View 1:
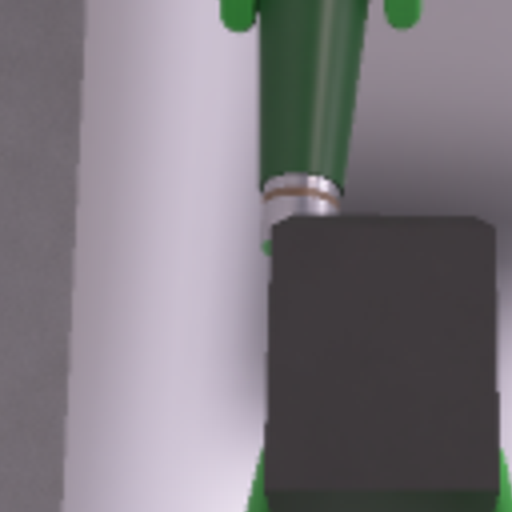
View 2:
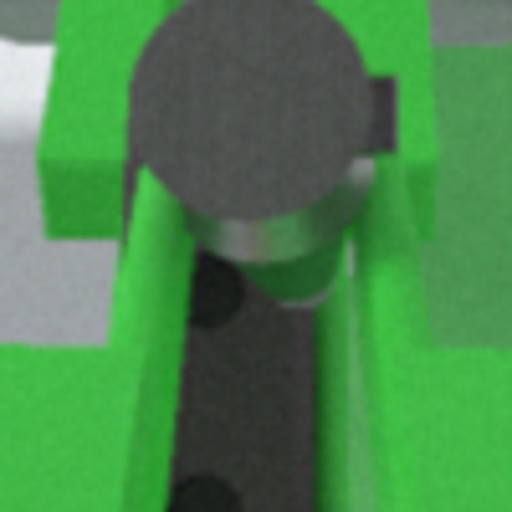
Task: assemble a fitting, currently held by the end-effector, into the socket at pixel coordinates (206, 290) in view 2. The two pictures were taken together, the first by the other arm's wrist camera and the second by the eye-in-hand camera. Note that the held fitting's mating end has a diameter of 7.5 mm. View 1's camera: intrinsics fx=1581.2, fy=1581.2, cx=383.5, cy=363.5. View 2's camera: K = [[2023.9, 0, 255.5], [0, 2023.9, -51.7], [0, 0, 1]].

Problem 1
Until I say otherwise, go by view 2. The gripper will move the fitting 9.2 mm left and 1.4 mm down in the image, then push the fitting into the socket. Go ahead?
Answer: Not yet. Tilt the fitting's tail end 2.1° right, pivoting on its tip. Then make that move, and guide it straight in.
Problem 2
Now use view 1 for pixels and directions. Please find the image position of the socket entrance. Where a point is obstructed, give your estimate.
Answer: (391, 282)
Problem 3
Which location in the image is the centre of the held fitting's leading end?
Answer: (297, 250)
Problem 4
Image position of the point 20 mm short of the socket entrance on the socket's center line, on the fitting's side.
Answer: (391, 99)
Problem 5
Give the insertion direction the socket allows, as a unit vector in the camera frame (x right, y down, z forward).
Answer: [0.00, 0.95, -0.31]
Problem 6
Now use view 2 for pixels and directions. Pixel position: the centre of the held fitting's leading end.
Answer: (298, 271)
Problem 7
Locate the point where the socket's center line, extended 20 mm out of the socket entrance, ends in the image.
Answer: (194, 253)
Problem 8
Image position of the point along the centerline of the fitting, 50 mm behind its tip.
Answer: (264, 153)
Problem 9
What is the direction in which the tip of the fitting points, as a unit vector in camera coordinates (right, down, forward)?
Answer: [0.07, 0.33, 0.94]
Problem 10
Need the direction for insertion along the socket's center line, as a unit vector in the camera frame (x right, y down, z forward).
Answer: [0.03, 0.33, 0.94]
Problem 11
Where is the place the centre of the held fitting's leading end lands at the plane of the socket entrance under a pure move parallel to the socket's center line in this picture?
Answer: (299, 276)
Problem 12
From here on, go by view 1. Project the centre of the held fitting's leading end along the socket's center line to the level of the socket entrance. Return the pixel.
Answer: (296, 276)
